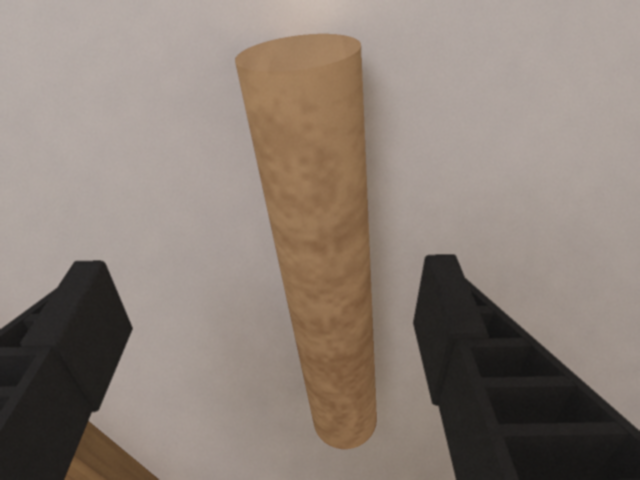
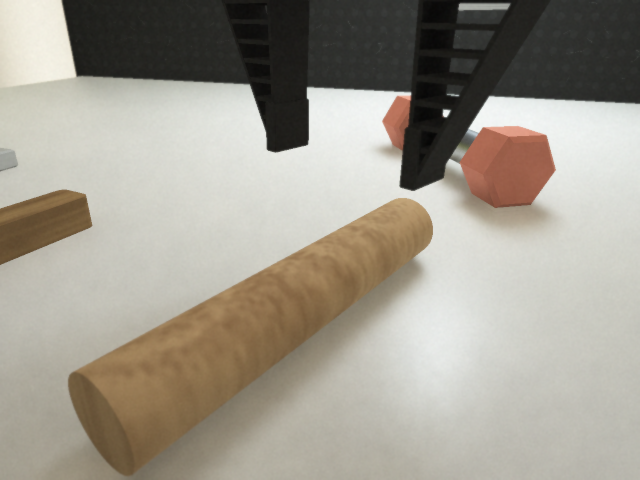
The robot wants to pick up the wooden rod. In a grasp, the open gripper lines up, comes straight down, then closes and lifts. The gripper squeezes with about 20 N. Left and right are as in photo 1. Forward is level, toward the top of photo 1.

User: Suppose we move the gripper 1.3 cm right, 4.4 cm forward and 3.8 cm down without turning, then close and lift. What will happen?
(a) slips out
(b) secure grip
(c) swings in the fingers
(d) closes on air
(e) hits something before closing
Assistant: b

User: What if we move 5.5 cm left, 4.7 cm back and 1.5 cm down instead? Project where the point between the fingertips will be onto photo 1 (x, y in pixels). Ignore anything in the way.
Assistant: (98, 370)

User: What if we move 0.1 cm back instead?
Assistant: (270, 298)

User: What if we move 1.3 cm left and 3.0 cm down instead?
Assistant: (229, 210)

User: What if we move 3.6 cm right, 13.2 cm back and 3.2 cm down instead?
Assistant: (377, 449)

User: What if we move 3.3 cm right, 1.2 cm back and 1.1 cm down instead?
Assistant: (415, 294)

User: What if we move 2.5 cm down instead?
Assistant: (277, 222)

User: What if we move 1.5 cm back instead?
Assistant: (273, 341)

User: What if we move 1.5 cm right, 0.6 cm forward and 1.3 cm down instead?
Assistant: (342, 231)
